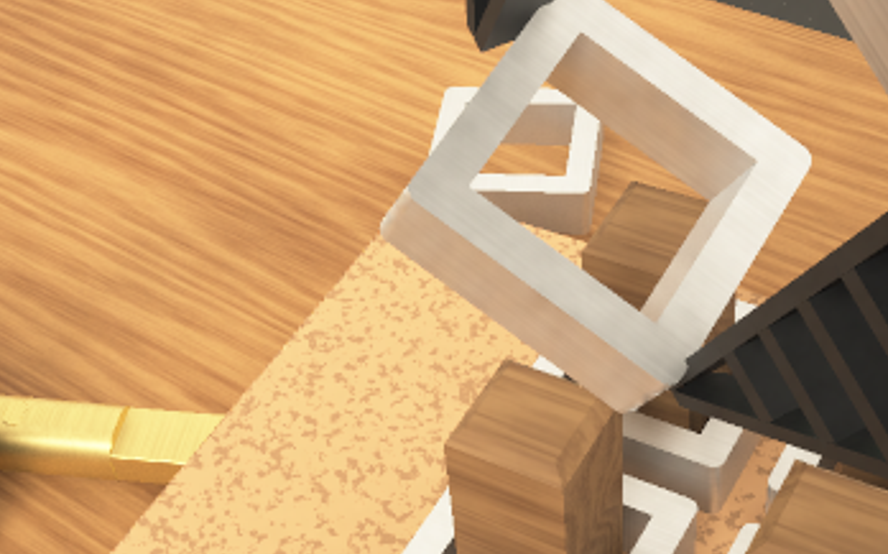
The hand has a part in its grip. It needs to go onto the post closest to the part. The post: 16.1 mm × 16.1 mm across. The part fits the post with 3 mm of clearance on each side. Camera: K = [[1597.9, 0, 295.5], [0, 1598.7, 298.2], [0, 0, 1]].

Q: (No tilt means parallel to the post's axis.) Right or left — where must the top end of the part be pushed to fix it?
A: It must be pushed to the left.

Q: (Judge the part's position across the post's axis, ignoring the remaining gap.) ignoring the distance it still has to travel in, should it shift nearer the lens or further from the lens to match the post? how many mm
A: further from the lens, 4.2 mm

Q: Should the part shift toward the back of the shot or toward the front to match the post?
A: Toward the back

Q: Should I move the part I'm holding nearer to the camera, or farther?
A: I should move it farther.

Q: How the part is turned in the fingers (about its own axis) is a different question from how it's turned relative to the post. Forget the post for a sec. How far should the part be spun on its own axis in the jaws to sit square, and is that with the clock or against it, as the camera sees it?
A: 28 degrees with the clock

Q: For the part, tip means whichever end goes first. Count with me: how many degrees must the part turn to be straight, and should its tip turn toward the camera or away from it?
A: 26 degrees, toward the camera.

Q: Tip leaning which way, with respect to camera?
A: Away from the camera.

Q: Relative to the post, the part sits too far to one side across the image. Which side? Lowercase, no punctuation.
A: right

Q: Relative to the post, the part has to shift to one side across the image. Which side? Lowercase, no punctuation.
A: left

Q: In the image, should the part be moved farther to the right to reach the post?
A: No
